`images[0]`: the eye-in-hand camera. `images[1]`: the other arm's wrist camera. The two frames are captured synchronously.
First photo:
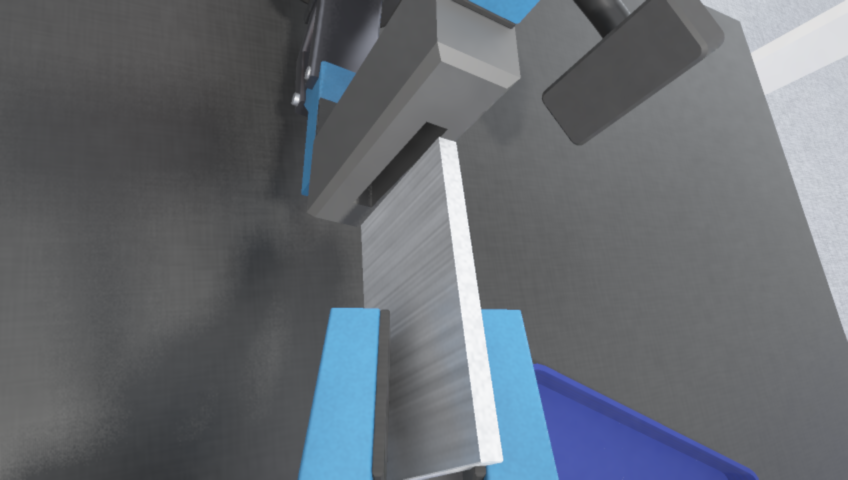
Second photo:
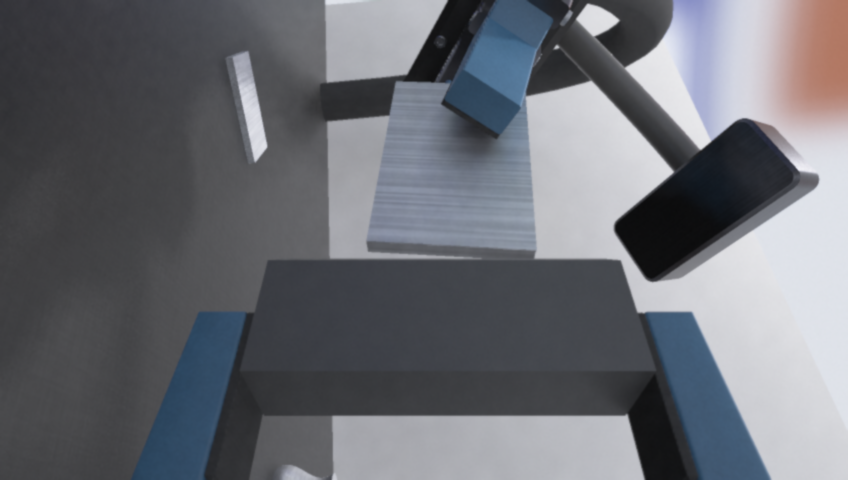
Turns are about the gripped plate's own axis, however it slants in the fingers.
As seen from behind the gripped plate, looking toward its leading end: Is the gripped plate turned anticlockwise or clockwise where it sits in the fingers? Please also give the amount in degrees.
28 degrees clockwise
